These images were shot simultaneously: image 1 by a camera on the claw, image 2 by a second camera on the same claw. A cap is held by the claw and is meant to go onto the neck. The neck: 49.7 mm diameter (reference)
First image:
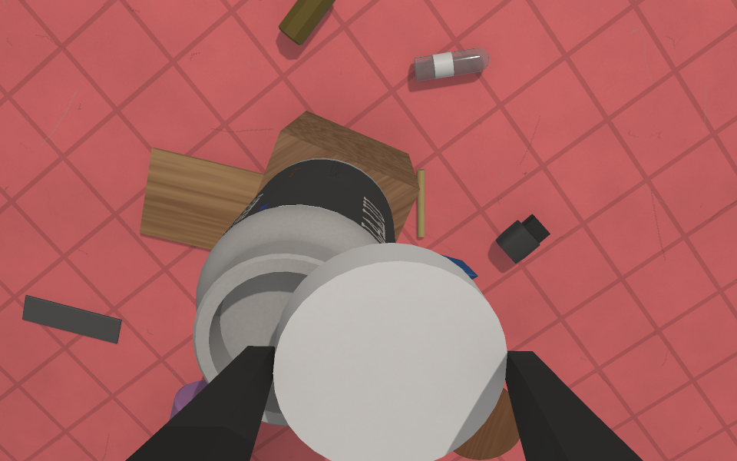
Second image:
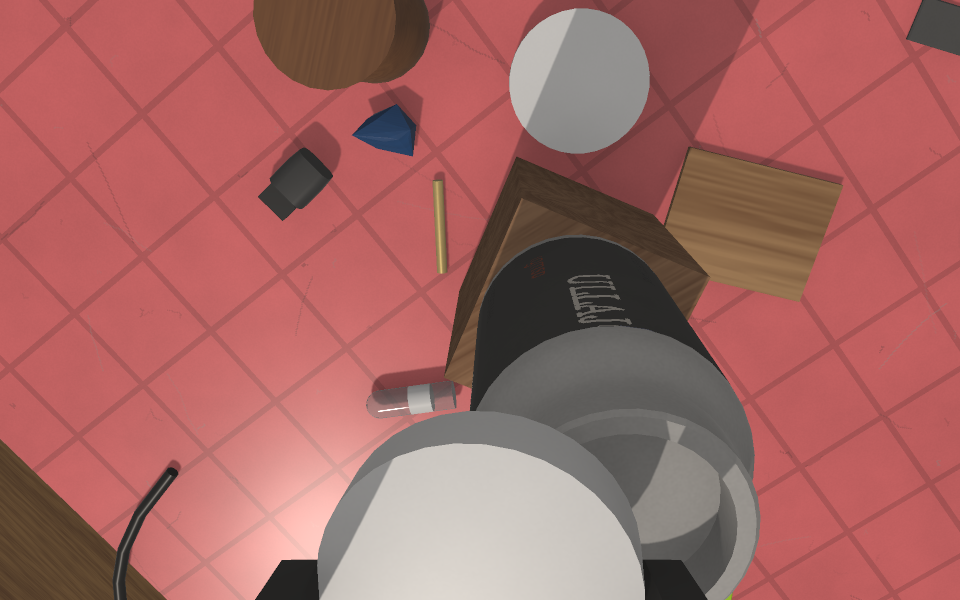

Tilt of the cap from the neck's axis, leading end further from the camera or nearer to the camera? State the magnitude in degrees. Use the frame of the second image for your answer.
2.3° further
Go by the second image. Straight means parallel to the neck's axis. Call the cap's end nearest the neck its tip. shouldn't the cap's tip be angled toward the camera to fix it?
yes
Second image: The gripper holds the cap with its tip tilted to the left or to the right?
The tip is tilted to the right.
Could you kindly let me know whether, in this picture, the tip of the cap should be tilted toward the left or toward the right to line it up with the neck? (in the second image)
The tip should be tilted toward the left.
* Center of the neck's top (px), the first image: (286, 345)
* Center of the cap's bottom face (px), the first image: (385, 345)
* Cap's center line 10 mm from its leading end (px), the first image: (390, 365)
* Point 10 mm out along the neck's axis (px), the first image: (281, 363)
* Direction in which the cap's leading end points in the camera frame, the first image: [-0.10, -0.30, 0.95]
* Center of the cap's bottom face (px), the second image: (487, 550)
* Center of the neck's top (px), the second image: (626, 533)
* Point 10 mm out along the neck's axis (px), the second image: (634, 566)
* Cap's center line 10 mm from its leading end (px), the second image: (479, 583)
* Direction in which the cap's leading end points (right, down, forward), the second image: [0.14, -0.28, 0.95]
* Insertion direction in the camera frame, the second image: [0.03, -0.30, 0.95]
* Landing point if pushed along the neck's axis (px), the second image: (487, 540)
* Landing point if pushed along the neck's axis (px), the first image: (385, 339)
